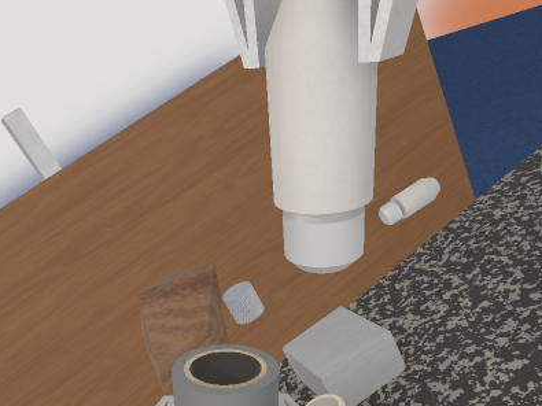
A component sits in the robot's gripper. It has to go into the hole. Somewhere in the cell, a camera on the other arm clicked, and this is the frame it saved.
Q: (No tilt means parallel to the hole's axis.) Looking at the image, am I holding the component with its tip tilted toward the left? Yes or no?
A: No
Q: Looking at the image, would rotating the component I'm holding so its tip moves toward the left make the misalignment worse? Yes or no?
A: No
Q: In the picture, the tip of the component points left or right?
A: right
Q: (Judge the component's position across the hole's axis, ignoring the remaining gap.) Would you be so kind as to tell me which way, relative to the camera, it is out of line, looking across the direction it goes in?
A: Away from the camera
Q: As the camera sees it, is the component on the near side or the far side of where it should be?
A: the far side
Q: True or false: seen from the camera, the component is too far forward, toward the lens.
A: False
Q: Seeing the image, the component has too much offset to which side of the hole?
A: The right
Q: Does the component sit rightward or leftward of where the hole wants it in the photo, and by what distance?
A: Rightward, 21.3 mm
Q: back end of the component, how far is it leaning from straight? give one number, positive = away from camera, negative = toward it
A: -7.3°
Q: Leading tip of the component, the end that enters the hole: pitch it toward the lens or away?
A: Toward the lens
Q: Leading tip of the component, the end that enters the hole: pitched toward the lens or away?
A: Away
